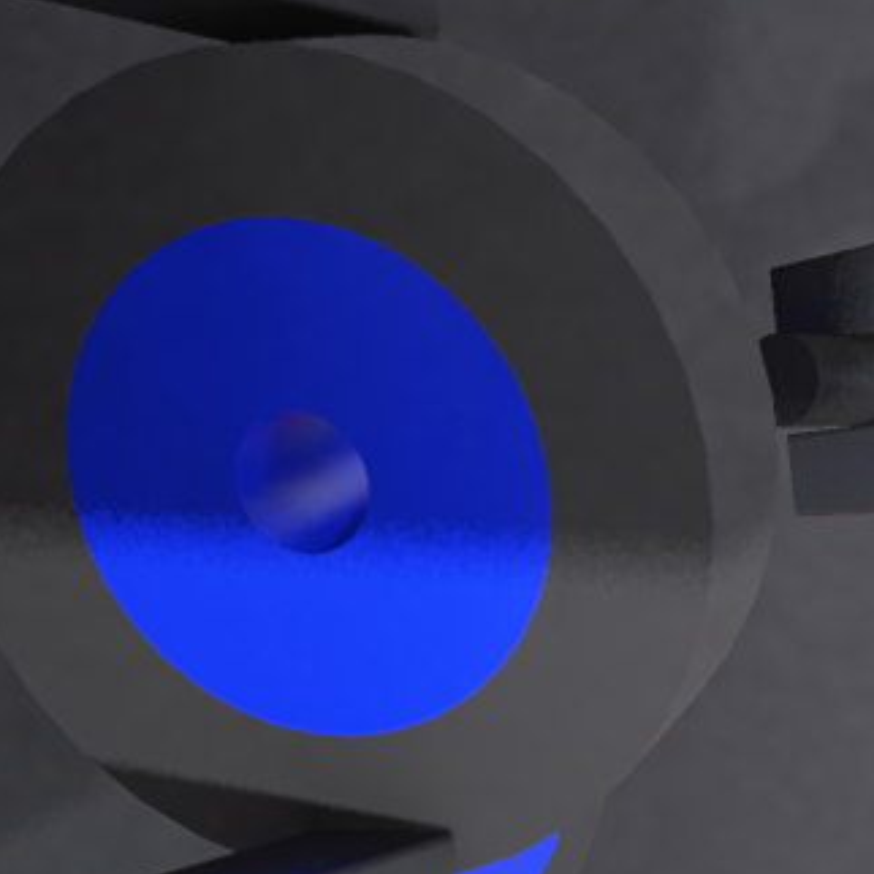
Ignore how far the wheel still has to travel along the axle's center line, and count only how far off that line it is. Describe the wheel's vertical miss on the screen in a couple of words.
Too far down
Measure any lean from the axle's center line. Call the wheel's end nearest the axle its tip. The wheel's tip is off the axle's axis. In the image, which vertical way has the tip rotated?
Up
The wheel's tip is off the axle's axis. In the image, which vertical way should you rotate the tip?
Down
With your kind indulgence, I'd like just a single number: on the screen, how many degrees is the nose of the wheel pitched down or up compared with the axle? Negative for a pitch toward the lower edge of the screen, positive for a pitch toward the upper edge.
+15°
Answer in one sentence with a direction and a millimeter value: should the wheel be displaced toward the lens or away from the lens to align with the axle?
It should be displaced 1.0 mm toward the lens.
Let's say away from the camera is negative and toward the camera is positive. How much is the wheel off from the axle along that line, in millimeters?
-1.0 mm
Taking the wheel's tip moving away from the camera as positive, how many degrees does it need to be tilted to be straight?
-14°
